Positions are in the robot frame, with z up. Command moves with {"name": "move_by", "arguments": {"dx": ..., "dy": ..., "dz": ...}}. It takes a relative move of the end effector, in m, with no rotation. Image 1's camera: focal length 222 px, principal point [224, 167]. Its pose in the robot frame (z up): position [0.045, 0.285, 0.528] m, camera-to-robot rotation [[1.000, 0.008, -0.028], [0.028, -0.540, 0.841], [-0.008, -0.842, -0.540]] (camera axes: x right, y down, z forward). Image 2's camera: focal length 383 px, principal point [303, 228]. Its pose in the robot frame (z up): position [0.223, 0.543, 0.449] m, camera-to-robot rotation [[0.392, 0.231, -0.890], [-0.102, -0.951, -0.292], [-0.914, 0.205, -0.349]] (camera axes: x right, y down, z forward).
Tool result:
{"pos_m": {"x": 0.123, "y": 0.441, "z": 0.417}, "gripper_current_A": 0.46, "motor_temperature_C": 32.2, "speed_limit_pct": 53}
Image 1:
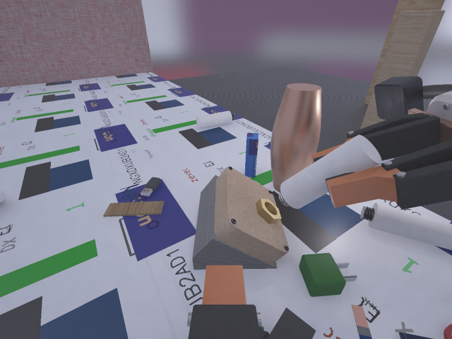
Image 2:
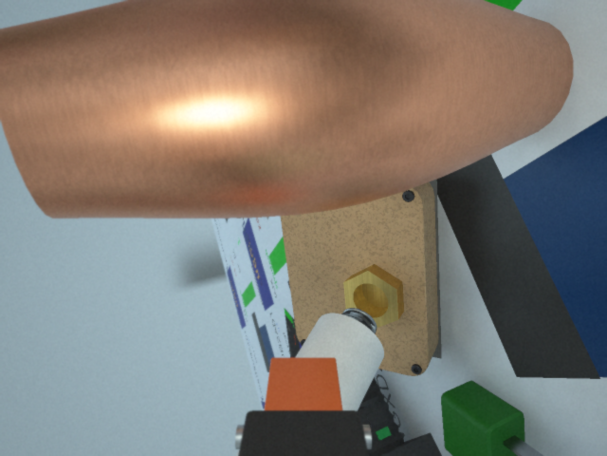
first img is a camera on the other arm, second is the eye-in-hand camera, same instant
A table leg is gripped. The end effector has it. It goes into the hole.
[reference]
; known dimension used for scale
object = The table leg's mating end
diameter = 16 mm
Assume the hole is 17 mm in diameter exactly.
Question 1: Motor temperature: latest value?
32.2 C
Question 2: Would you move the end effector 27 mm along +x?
{"name": "move_by", "arguments": {"dx": 0.027, "dy": 0.000, "dz": 0.000}}
